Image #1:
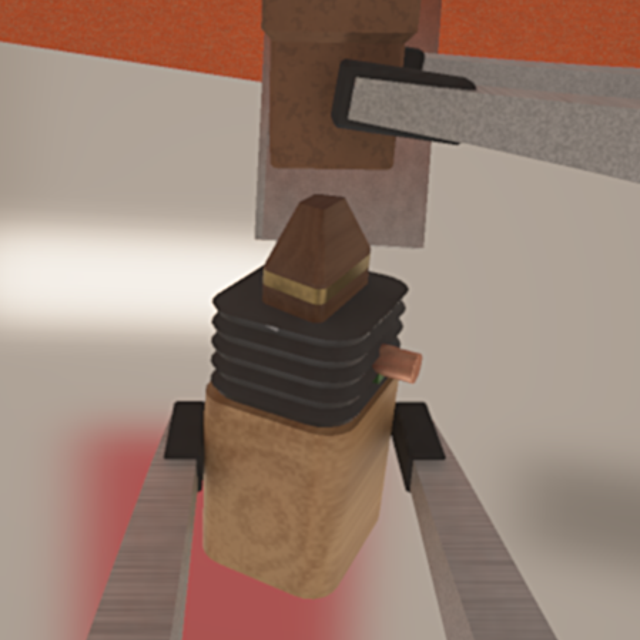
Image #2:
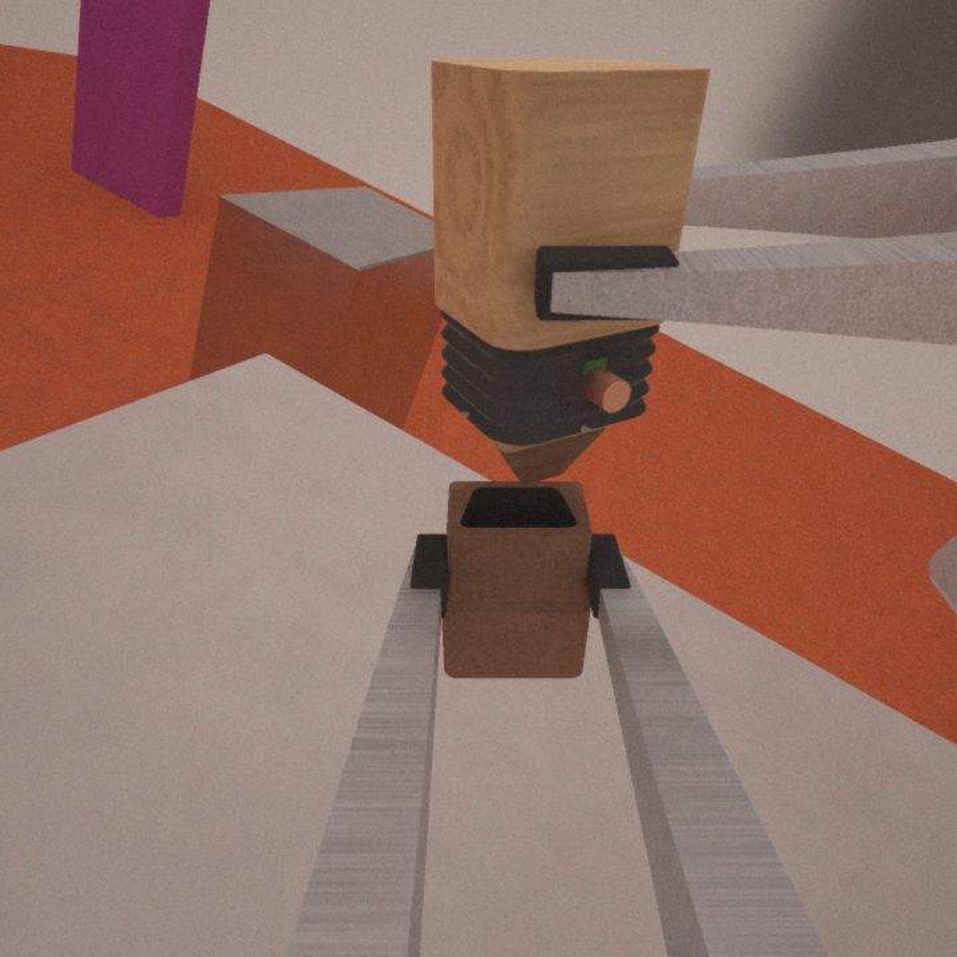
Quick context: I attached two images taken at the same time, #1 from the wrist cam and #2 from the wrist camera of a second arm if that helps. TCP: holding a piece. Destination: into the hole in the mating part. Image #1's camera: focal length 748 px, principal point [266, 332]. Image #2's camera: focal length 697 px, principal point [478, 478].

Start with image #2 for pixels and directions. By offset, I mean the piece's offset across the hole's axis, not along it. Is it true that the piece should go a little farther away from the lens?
No

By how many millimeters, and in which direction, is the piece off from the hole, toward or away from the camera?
0.8 mm away from the camera

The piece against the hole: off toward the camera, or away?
away

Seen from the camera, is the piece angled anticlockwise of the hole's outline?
Yes

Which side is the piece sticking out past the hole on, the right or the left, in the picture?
right

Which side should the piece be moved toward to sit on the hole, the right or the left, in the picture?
left

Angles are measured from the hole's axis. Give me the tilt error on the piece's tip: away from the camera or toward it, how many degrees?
Toward the camera, 2°

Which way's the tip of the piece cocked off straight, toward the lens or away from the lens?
Toward

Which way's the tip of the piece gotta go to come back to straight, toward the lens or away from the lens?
Away
